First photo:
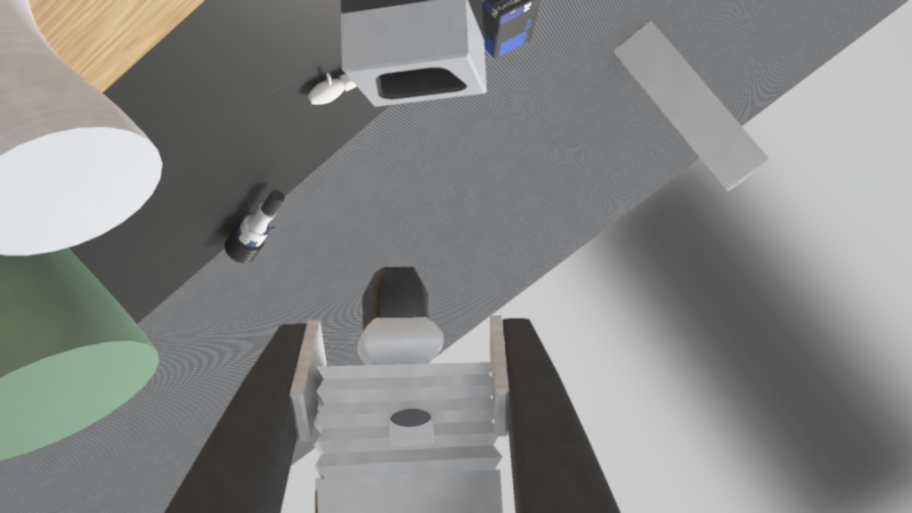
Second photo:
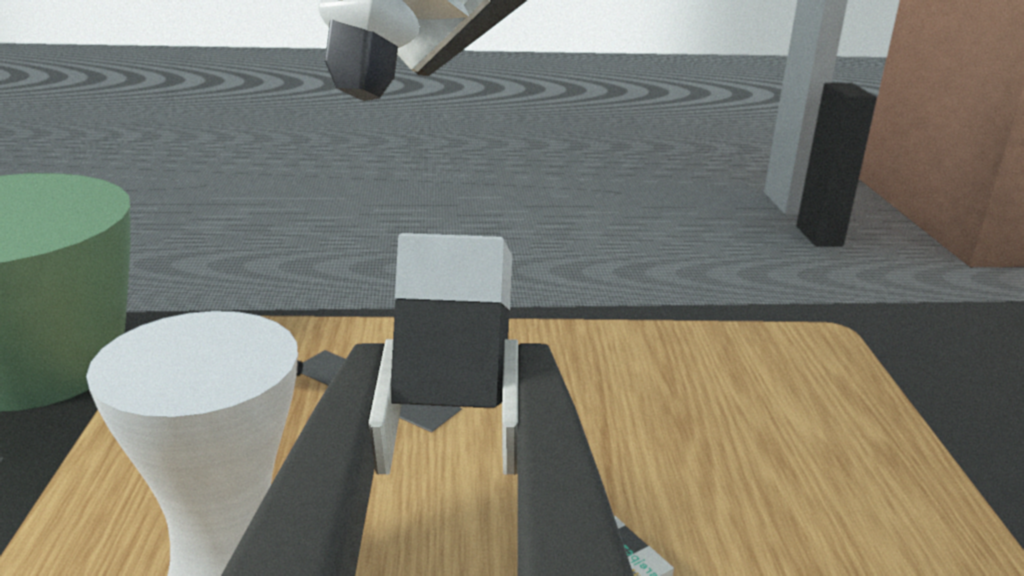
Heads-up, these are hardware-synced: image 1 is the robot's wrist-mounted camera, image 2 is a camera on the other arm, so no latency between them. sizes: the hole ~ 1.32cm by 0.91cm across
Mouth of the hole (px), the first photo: (417,83)
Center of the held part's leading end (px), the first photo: (396,270)
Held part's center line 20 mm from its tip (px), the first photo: (400,385)
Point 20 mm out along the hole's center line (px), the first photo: (422,209)
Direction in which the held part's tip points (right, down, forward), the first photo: [-0.05, -0.97, 0.24]
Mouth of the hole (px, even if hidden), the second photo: (459,243)
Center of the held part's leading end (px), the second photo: (360,94)
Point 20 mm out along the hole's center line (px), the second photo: (465,113)
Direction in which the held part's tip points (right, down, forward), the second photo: [-0.11, 0.99, -0.04]
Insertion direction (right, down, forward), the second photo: [-0.04, 1.00, -0.07]
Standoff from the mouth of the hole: 25.5 mm
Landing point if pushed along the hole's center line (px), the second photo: (351,247)
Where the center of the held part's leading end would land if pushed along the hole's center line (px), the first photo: (392,130)

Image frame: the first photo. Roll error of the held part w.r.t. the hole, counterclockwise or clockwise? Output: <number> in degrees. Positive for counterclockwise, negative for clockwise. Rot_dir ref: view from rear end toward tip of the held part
-24

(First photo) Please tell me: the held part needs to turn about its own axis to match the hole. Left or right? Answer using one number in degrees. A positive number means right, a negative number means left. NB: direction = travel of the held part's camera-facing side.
-24

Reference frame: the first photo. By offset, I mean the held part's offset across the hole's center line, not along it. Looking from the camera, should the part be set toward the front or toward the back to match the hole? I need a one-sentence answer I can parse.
It should be set toward the front.

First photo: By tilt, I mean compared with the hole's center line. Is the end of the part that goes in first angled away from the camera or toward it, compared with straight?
away

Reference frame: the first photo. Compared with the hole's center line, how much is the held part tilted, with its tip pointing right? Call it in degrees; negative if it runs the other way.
0

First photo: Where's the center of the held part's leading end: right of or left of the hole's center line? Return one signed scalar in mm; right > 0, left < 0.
-4.4

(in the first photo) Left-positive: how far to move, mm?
-4.4 mm
